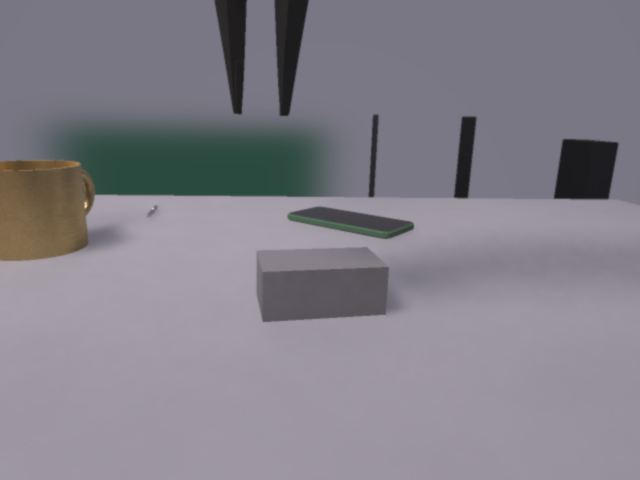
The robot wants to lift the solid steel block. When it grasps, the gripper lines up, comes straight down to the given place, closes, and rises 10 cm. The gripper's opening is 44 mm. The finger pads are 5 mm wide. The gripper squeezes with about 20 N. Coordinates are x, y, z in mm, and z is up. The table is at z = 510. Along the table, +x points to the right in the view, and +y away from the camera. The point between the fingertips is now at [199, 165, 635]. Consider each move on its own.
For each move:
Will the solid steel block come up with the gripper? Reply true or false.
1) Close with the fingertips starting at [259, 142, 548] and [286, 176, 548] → false
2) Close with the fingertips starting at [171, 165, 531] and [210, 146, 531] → false
